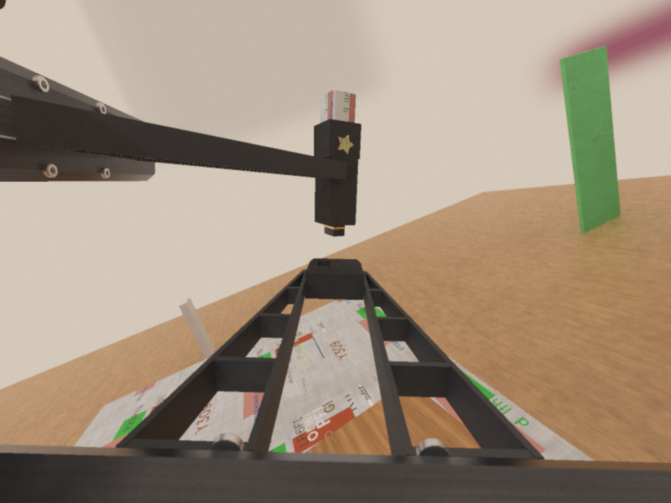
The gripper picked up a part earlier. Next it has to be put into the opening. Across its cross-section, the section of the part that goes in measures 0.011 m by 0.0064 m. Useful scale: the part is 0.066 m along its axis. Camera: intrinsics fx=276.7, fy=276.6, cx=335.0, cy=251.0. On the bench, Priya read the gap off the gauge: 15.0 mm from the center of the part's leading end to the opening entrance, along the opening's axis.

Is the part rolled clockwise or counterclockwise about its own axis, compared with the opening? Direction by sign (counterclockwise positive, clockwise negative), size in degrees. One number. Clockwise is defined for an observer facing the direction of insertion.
28

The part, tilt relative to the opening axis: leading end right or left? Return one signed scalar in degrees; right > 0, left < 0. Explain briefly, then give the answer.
Leading end at [334, 234]
50 mm back along its center line: [336, 132]
If it were straight, that would be at [336, 132]
The difference has a component of 0.0 px right
At about 2.08 px/mm, that's 0.0 / 2.08 = 0.0 mm
Its back end leans asin(0.0 / 50) = 0° that way
Answer: 0

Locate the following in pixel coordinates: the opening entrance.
[324, 262]

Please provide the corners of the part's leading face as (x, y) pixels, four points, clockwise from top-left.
[324, 233], [334, 233], [344, 236], [333, 236]

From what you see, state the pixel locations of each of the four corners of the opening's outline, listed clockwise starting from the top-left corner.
[318, 259], [330, 260], [330, 265], [317, 265]

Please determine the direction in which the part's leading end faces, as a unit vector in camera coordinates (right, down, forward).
[-0.03, 0.97, 0.22]

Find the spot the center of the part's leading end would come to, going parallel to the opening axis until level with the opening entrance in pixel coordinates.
[333, 262]
